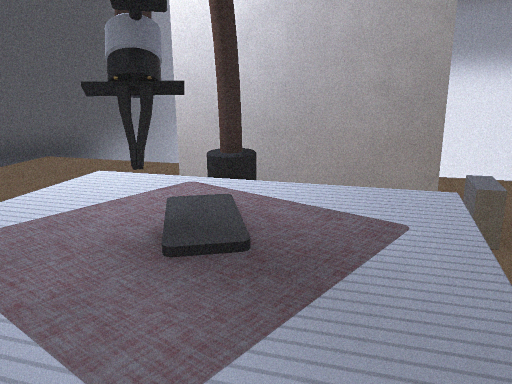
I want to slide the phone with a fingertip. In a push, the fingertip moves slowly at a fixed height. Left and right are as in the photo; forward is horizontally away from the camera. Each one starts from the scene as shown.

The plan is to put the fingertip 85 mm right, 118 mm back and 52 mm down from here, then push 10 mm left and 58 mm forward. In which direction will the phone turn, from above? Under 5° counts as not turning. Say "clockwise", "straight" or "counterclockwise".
straight

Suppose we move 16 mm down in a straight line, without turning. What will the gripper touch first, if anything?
Nothing

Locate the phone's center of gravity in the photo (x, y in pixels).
(202, 219)
